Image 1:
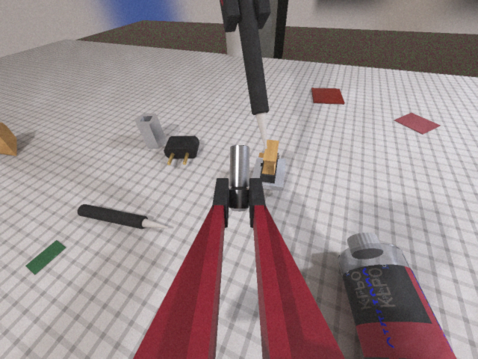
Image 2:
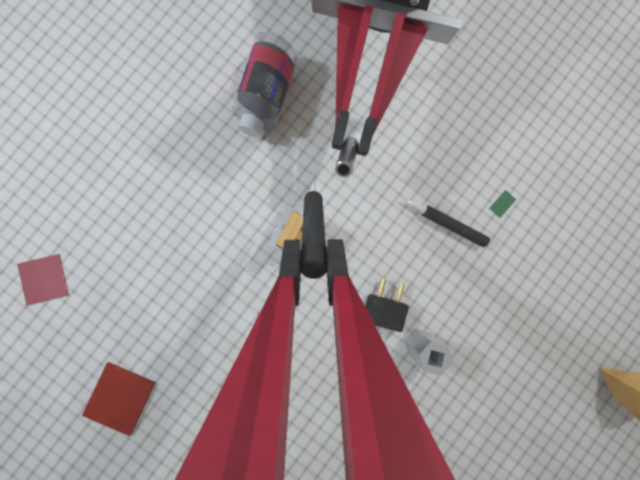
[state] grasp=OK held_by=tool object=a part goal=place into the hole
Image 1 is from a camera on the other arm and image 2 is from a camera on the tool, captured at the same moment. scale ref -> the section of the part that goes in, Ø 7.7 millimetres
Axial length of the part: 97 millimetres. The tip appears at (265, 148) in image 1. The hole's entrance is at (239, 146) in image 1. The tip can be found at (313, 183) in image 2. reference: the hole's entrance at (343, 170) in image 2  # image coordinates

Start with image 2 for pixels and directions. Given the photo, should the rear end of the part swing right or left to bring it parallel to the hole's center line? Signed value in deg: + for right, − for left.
-10

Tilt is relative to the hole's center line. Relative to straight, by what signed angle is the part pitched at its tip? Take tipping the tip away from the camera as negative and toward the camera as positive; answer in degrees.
-14°

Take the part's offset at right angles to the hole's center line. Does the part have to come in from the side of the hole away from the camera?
Yes

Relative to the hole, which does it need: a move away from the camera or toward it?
toward
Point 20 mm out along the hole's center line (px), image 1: (240, 116)
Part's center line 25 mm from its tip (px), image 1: (260, 113)
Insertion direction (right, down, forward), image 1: [-0.02, 1.00, -0.02]
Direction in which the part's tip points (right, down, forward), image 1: [0.17, 0.96, 0.20]
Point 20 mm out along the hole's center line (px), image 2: (339, 186)
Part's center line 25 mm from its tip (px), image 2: (313, 198)
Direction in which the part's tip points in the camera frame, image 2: [-0.02, -0.57, 0.82]
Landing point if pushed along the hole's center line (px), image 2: (313, 182)
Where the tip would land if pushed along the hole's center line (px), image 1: (265, 151)
